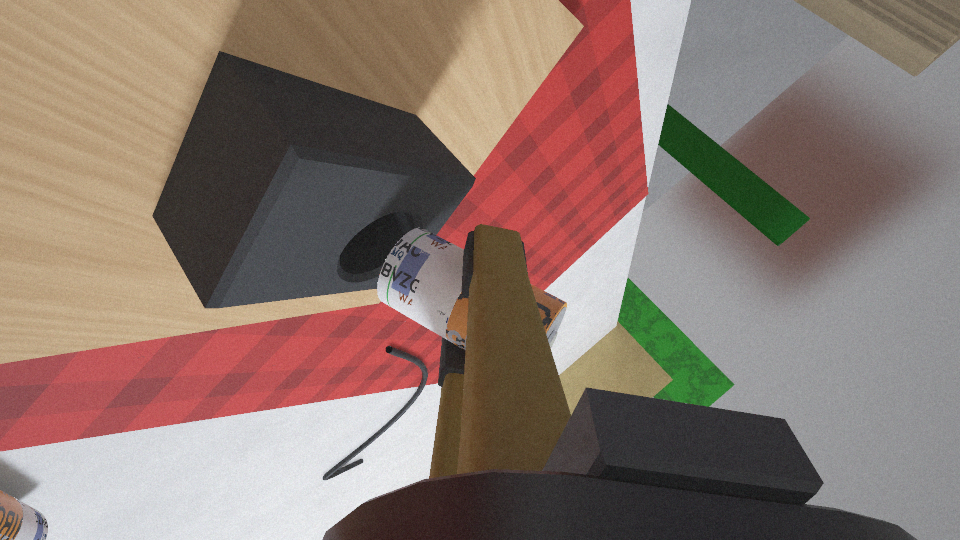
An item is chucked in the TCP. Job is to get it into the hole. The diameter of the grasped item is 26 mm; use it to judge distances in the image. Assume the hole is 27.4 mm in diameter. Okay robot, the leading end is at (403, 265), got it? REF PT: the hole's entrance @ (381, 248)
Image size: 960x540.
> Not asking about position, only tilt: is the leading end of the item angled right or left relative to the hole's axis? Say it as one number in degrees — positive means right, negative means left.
-21
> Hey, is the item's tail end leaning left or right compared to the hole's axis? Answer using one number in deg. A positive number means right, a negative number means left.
21
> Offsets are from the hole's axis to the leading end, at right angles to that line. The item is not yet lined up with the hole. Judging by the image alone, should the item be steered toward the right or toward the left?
Toward the left
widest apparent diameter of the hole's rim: 87 px
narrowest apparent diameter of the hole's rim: 43 px
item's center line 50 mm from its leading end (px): (546, 343)
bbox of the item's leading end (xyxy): [376, 227, 427, 302]
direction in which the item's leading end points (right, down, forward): [-0.85, -0.44, 0.29]
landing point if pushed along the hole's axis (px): (387, 244)
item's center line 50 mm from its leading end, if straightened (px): (504, 394)
